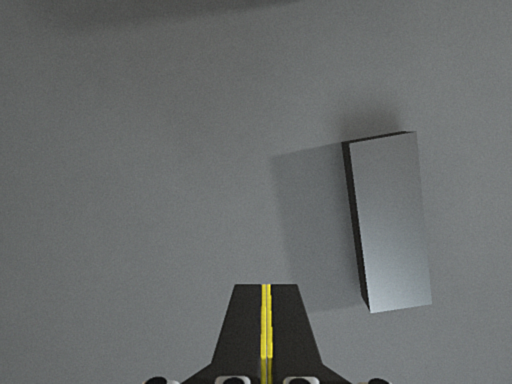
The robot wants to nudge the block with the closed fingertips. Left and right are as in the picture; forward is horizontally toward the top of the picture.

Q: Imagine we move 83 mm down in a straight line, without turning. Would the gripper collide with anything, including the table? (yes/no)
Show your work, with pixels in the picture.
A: Path of the gripper's tip: (266, 310) to (265, 233)
Height above the table: 75 mm to -8 mm
After 75 mm, a finger hits the table at (267, 222).
Answer: yes
